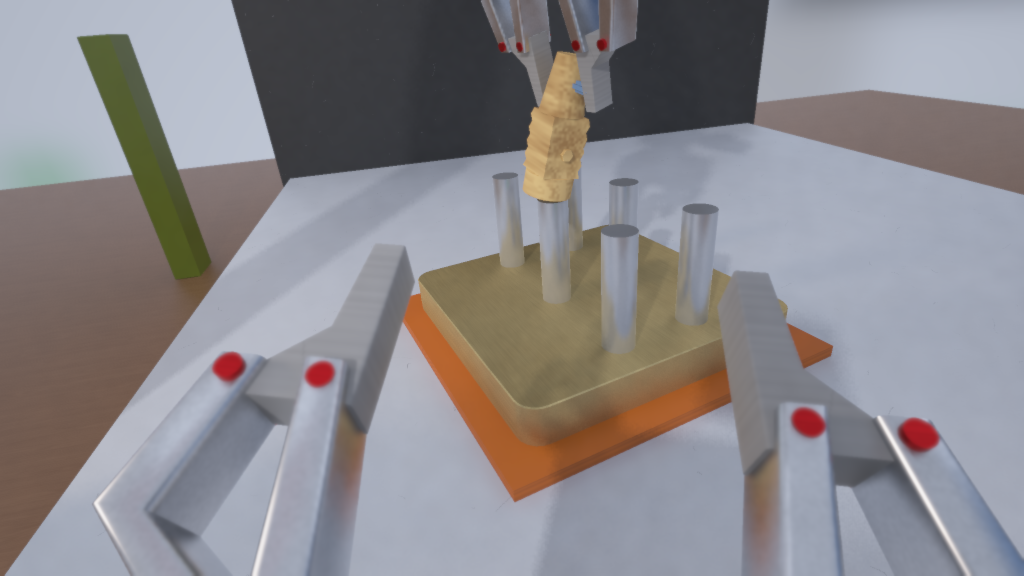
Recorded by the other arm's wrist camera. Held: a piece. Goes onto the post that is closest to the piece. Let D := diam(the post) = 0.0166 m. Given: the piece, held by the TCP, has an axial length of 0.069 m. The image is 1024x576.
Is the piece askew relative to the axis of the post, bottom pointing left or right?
Left
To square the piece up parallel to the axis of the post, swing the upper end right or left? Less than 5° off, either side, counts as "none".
Left
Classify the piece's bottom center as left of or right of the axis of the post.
Left
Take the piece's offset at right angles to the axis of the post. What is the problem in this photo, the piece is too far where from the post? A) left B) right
A
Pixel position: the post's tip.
(552, 198)
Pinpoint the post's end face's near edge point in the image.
(552, 203)
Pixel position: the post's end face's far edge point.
(552, 193)
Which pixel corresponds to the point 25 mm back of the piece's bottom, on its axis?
(555, 146)
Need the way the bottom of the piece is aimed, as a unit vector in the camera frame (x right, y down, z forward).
[-0.15, 0.87, 0.48]
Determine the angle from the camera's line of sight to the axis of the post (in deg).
72.4
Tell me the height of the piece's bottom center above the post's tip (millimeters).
3
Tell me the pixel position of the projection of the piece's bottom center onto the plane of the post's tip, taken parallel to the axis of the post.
(546, 198)
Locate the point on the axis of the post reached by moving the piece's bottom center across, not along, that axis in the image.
(552, 193)
